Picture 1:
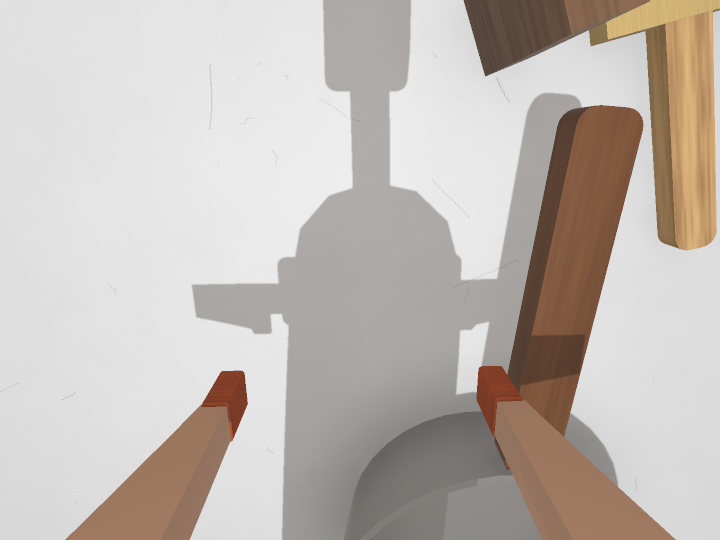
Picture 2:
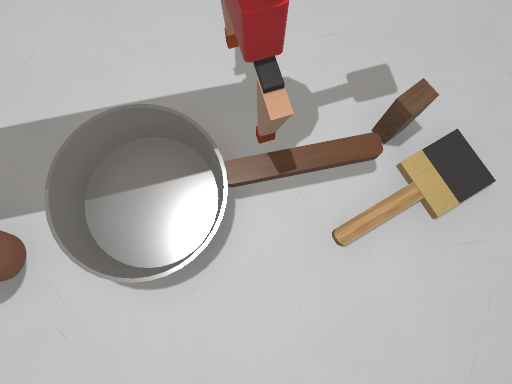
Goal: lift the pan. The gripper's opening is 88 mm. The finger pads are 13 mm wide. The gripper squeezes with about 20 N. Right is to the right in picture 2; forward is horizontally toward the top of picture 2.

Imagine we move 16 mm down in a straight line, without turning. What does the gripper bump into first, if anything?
Nothing
